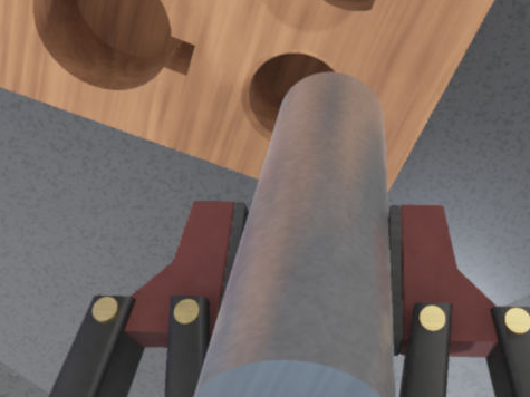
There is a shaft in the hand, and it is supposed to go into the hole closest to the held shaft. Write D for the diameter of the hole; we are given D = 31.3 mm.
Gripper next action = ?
Shift the shaft 11.6 mm to the left and 7.2 mm away from the viewer. Then guide it straight in.
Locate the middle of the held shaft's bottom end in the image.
[331, 121]
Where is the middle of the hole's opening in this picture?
[296, 101]
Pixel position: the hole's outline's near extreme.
[304, 56]
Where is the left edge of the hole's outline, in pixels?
[248, 91]
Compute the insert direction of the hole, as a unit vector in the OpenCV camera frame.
[0.04, -0.53, 0.84]
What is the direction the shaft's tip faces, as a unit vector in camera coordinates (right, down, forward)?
[0.04, -0.53, 0.84]
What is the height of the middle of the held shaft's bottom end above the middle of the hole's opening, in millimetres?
22.8 mm
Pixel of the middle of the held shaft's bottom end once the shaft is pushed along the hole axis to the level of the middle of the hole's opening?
[335, 88]
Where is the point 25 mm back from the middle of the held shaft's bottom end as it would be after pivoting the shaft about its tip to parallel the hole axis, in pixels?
[325, 167]
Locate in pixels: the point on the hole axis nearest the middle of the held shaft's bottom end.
[287, 135]
